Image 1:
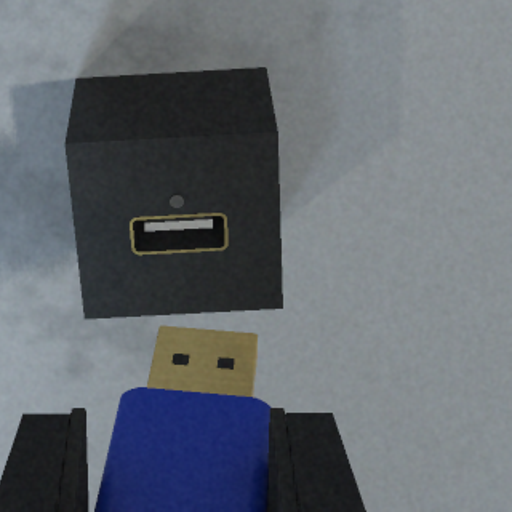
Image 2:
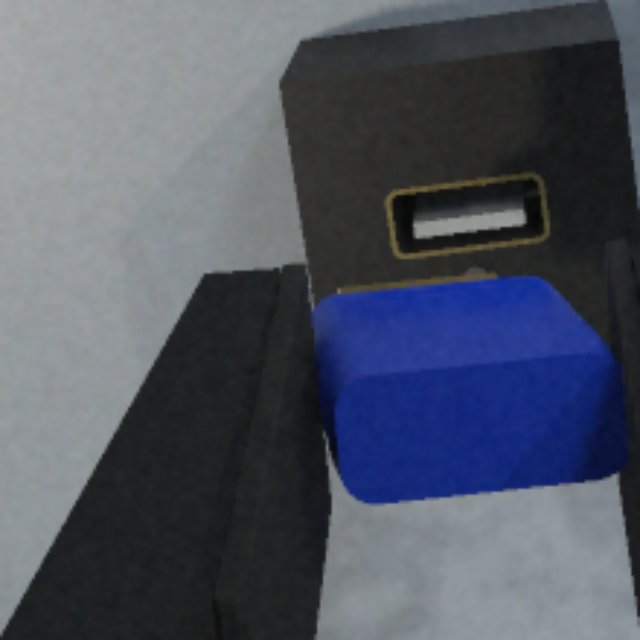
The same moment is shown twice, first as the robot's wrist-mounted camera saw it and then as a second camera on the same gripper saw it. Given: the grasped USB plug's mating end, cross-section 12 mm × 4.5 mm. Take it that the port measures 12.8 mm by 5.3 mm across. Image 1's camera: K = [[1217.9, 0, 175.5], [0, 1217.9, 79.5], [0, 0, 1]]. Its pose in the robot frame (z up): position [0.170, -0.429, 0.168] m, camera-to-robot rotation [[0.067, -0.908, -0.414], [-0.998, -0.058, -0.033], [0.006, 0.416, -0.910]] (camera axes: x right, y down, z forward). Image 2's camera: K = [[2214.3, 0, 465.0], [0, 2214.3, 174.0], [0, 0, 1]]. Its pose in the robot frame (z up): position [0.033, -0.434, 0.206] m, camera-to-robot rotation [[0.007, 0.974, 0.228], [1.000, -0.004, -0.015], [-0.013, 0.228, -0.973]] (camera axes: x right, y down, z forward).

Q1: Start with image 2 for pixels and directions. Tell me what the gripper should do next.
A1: Swing the grasped USB plug's tail end 7° to the left and 7° toward the bottom of the picture, pivoting on its tip. Roll it 3° anticlockwise, as seen from its tail end. Move the grasped USB plug 3 mm to the right and 1 mm toward the top of the picture. Then push it straight in.
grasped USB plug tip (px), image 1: [208, 342]
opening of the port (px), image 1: [179, 233]
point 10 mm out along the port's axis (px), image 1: [179, 273]
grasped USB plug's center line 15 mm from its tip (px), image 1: [193, 435]
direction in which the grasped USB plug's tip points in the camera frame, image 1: [0.13, -0.51, 0.85]
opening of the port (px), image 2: [467, 216]
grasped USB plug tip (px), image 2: [419, 309]
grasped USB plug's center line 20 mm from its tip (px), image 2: [447, 361]
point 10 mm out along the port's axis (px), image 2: [466, 246]
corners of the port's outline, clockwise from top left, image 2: [389, 195], [538, 176], [545, 236], [398, 255]
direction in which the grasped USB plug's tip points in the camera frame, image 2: [-0.11, -0.11, 0.99]
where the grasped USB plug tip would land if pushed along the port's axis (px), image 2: [429, 223]
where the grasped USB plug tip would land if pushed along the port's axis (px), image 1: [202, 231]
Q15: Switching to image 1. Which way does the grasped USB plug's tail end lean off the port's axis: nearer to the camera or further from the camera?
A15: further
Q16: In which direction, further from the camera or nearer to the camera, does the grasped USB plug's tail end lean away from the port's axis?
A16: further
